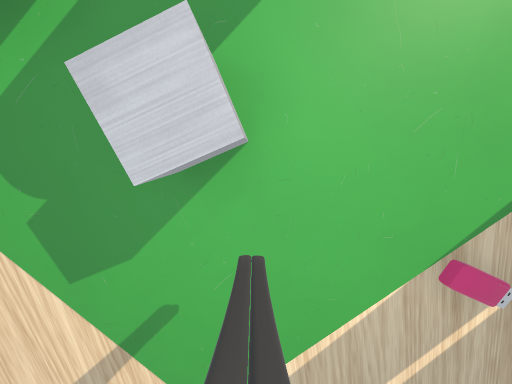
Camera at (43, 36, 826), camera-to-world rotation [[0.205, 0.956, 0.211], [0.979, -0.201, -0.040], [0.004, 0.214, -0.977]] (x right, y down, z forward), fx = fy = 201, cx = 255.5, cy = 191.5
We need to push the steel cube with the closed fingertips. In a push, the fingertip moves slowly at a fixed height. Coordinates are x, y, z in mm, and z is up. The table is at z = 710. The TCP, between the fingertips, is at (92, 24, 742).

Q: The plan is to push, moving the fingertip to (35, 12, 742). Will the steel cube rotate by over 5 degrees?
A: No
